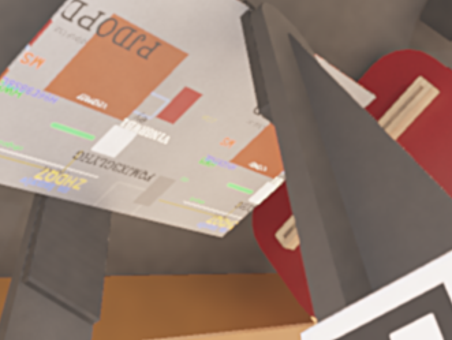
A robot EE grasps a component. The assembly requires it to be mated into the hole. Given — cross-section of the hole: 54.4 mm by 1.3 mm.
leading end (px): (294, 168)
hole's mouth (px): (351, 163)
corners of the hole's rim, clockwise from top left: (417, 87), (421, 90), (287, 236), (284, 232)
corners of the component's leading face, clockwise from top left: (224, 230), (369, 98), (371, 101), (225, 233)
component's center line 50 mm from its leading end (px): (167, 114)
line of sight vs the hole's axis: 28°
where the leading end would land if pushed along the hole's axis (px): (322, 179)
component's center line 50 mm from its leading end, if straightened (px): (166, 115)
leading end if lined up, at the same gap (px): (324, 151)

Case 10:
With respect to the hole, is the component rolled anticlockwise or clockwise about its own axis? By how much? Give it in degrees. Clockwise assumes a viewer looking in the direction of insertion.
clockwise, 6°

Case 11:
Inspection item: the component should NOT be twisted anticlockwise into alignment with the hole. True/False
False

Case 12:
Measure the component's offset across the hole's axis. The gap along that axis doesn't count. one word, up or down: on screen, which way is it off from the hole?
down

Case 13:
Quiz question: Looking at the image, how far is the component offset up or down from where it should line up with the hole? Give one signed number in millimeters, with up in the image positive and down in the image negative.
-6.9 mm

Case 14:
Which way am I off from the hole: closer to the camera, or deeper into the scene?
Deeper into the scene.

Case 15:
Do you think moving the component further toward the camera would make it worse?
No

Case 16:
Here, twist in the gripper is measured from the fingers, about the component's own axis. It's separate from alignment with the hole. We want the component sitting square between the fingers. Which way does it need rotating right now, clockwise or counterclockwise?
It needs rotating clockwise, by 9°.

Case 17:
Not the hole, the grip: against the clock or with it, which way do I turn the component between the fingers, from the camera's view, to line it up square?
with

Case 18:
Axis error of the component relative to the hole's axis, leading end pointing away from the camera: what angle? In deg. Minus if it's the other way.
0
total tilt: 0°
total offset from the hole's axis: 9.2 mm
